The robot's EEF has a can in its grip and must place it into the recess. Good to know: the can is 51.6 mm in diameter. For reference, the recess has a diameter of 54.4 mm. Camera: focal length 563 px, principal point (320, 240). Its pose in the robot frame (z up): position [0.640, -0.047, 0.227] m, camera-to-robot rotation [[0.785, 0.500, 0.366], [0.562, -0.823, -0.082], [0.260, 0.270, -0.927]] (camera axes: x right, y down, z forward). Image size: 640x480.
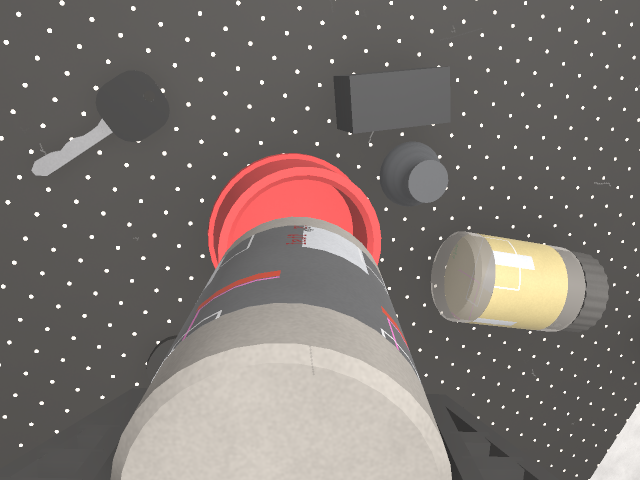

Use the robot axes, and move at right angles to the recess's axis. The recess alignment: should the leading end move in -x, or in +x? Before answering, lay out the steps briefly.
Move right ≈ 13.1 mm, along [0.81, 0.58, 0.00]
Move down in the image ≈ 0.3 mm, along [0.58, -0.81, 0.00]
x: 13.1 × 0.81 + 0.3 × 0.58 = 10.8 mm
So: +x
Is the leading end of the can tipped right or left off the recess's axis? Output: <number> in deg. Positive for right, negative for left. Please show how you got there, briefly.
Leading end at (298, 299)
50 mm back along its center line: (291, 381)
If it were straight, that would be at (349, 384)
The difference has a component of 56.8 px left
At about 4.53 px/mm, that's 56.8 / 4.53 = 12.5 mm
Its back end leans asin(12.5 / 50) = 14° that way, so its leading end points right
So: 14
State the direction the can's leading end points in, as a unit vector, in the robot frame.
[0.22, 0.12, -0.97]
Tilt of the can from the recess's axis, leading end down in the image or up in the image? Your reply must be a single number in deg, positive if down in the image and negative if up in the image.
2
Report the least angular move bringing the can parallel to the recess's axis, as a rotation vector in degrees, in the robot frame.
[-7, 13, 0]
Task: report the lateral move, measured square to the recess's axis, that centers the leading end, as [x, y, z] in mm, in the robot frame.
[10.8, 7.4, 0.0]
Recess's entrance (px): (302, 250)
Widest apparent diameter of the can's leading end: 159 px
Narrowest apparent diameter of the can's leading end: 148 px
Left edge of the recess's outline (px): (232, 255)
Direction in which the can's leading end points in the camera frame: [-0.01, -0.25, 0.97]
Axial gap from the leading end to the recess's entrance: 49.1 mm
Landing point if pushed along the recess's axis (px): (269, 252)
